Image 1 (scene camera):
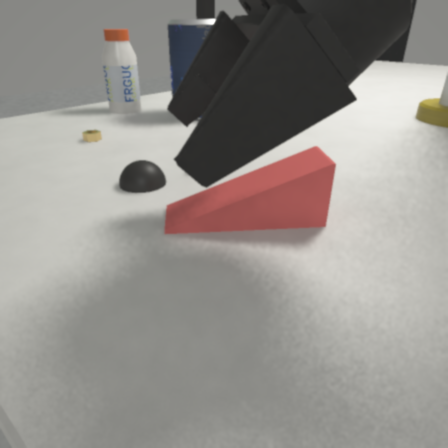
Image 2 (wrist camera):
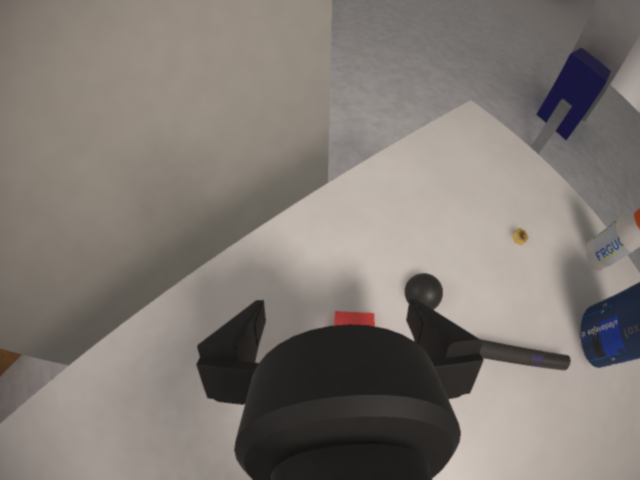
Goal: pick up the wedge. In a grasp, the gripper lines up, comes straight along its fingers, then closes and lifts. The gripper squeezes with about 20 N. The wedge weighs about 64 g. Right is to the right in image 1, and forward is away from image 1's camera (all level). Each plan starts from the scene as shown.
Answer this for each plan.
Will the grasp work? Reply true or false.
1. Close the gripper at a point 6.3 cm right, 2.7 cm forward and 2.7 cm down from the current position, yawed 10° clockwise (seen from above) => true
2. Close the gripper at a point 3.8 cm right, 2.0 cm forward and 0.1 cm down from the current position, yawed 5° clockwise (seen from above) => false
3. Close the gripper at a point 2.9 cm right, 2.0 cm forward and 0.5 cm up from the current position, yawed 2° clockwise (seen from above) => false
